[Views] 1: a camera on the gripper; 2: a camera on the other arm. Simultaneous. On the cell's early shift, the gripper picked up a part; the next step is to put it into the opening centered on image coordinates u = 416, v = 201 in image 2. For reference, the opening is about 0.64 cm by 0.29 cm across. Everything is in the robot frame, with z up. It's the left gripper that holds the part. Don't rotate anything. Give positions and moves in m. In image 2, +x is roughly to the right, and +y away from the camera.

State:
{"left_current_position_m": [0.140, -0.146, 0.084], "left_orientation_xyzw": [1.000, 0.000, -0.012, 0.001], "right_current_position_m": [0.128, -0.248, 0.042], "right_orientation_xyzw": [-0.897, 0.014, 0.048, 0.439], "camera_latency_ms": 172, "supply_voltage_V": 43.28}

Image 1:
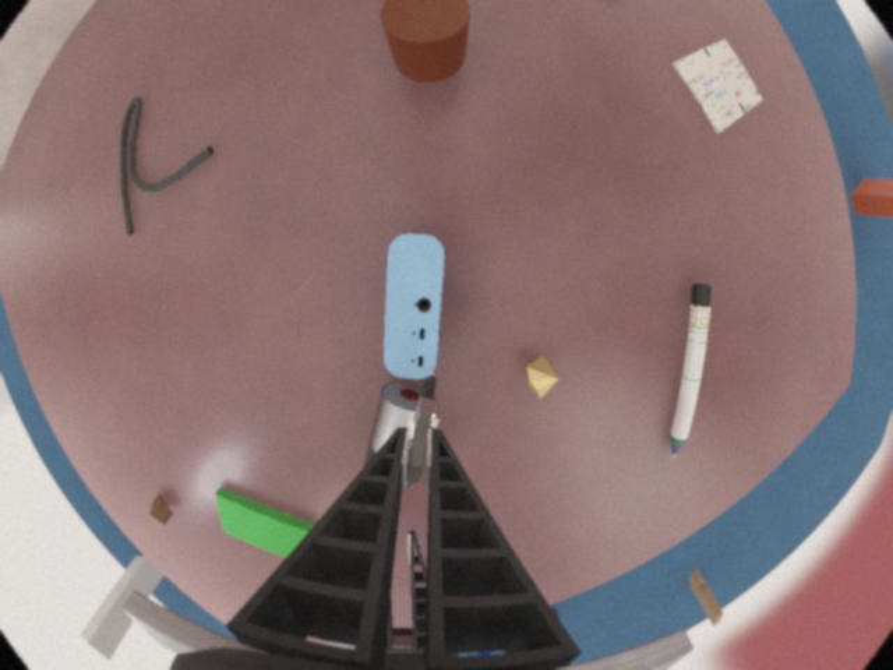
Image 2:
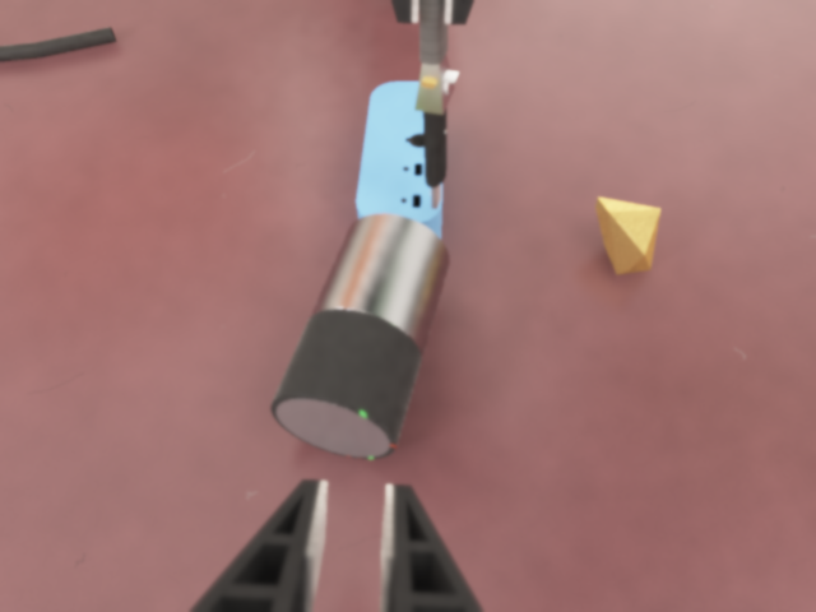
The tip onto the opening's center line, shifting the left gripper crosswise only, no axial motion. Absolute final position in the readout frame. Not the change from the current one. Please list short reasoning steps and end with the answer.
Now at [0.140, -0.146, 0.084]
Move by [-0.006, 0.006, 0.000]
x: 0.140 - 0.006 = 0.134
y: -0.146 + 0.006 = -0.140
z: 0.084 + 0.000 = 0.084
So: [0.134, -0.140, 0.084]
